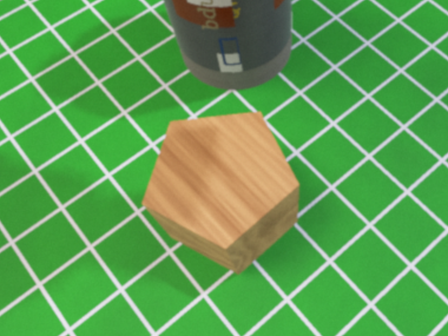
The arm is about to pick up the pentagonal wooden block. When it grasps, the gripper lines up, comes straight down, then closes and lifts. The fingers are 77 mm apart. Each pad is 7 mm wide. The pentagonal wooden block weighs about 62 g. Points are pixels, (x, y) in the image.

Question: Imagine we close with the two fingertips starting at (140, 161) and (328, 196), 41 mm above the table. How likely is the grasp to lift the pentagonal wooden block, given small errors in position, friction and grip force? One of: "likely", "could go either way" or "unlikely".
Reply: could go either way
